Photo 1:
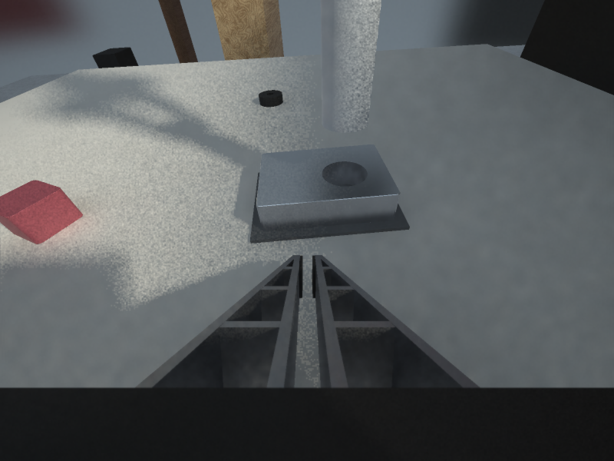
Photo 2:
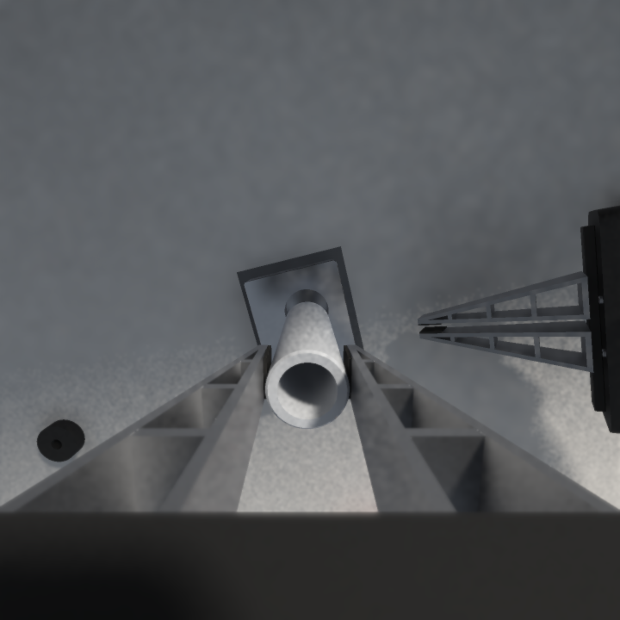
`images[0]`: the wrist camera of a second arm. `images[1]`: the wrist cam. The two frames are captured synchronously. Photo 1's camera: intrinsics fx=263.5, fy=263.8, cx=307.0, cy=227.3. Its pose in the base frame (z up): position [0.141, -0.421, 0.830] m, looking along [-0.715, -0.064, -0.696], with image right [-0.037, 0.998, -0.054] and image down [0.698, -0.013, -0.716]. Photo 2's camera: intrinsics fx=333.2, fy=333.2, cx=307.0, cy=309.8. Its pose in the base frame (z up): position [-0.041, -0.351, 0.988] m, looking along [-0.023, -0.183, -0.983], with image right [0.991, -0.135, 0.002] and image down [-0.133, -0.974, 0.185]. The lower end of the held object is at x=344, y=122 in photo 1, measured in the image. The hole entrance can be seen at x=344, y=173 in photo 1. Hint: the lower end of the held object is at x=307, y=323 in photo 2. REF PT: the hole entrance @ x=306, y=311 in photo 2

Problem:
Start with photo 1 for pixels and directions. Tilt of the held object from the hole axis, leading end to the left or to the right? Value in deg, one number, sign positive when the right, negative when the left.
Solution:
-0.2

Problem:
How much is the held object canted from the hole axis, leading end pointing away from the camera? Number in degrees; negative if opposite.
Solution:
-0.1

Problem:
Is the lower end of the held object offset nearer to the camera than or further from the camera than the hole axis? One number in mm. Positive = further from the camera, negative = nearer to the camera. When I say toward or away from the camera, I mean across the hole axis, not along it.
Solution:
-0.5
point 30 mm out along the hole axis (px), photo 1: x=346, y=138
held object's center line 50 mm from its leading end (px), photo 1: x=348, y=38
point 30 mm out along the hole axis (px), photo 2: x=306, y=318
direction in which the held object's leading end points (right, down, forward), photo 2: [0.00, -0.18, 0.98]
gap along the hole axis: 42.4 mm
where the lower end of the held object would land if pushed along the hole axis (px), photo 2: x=307, y=312
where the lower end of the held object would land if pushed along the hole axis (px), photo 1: x=342, y=173
